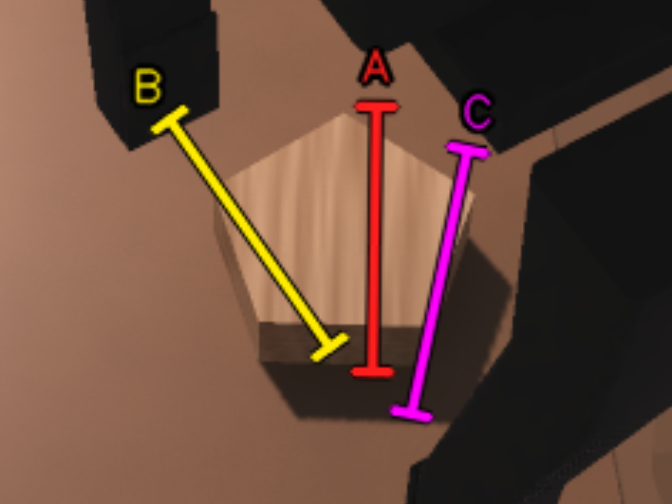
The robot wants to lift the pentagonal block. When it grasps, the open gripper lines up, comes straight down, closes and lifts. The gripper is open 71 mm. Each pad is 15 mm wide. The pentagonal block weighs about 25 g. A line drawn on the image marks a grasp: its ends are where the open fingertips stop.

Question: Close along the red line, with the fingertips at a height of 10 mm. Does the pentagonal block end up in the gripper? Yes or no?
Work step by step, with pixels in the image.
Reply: Open fingertips: [372, 371] and [376, 106]
Way in: clear.
The fingers overlap it by 8 mm from their tips.
Width at the pads: 55 mm
Once gripped, the pads press on it about 20° from head-on.
Weight: about 25 g
Center of mass: [341, 247], 7 mm horizontally from the middle of where it's gripped
The pads can hold that.
Answer: Yes
